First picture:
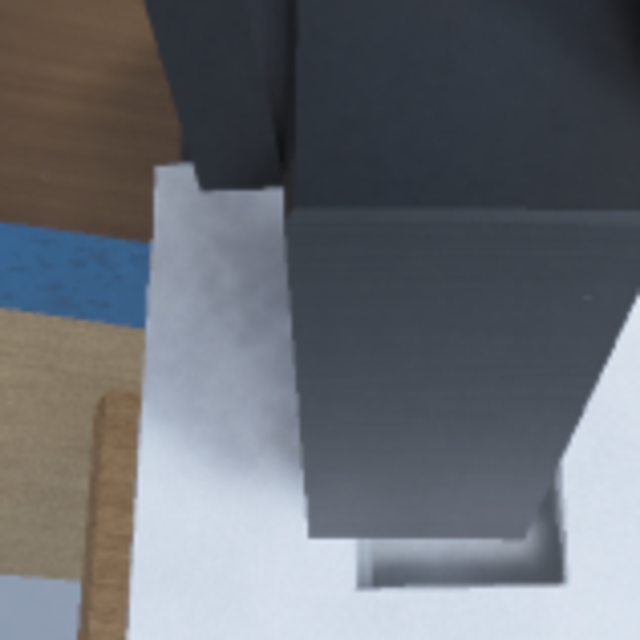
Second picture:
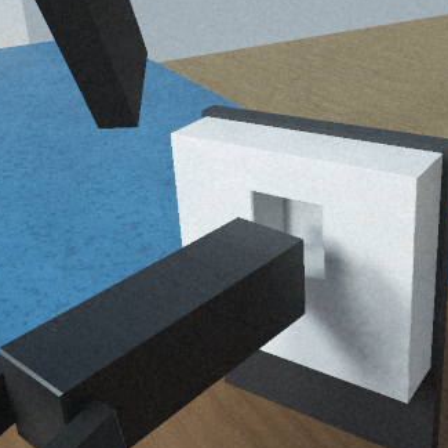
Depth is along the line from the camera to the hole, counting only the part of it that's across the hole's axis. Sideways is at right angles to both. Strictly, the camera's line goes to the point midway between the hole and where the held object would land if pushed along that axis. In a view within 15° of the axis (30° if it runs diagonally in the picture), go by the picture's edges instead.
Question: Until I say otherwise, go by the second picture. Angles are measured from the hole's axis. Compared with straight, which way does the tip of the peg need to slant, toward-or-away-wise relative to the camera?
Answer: Away from the camera
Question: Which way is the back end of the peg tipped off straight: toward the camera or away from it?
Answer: The back end is tipped away from the camera.
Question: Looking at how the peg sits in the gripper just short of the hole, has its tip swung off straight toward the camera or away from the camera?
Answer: Its tip has swung 5° toward the camera.
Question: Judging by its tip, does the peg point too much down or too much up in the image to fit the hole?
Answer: down
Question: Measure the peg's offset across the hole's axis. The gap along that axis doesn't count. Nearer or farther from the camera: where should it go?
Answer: farther
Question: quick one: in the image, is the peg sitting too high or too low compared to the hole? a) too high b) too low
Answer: b
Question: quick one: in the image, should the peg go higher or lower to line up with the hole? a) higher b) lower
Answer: a
